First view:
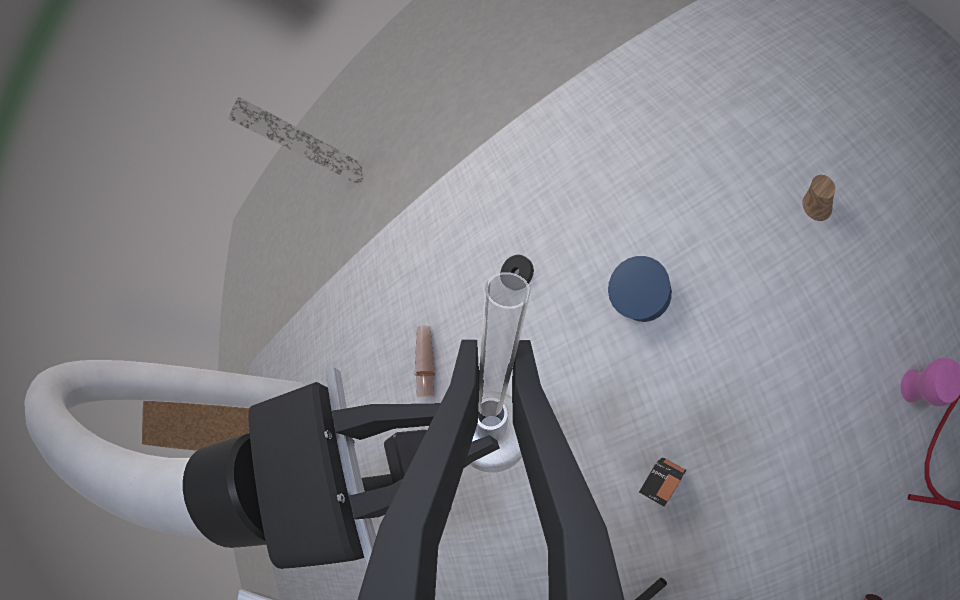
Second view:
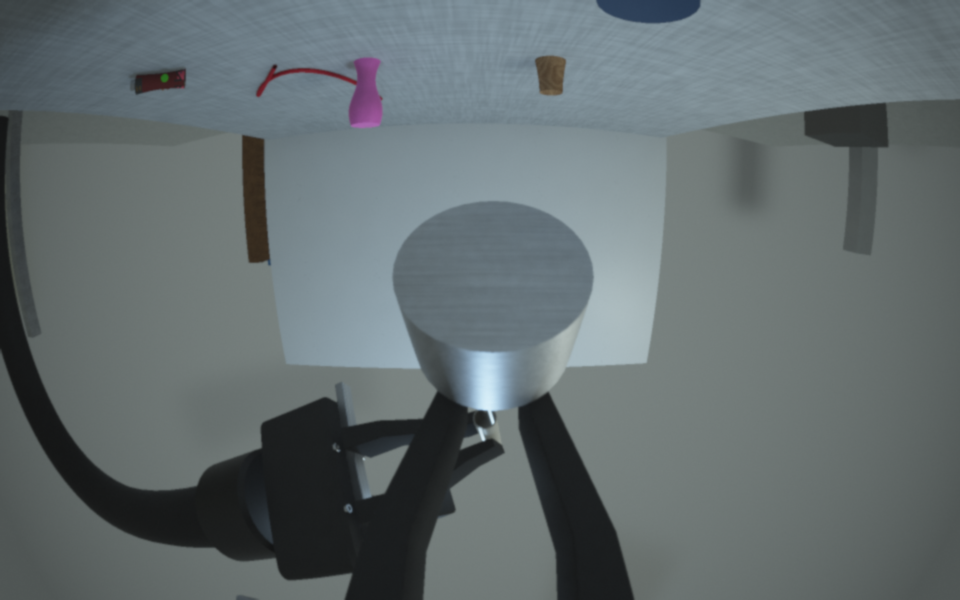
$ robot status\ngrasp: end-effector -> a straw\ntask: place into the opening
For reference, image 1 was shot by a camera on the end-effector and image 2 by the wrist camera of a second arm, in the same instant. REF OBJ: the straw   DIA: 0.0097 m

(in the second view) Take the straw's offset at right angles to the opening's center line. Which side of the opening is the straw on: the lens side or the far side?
the lens side
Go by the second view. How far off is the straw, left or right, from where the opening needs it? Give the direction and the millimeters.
3.5 mm left
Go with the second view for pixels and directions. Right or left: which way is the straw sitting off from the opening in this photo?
left
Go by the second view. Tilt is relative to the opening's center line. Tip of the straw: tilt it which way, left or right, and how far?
3° to the right
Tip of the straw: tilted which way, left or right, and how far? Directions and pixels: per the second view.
3° to the left
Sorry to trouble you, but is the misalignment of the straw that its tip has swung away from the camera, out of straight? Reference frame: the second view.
No
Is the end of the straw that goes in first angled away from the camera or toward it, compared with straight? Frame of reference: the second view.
toward
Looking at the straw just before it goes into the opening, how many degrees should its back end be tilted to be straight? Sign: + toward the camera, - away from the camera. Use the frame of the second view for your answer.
+5°
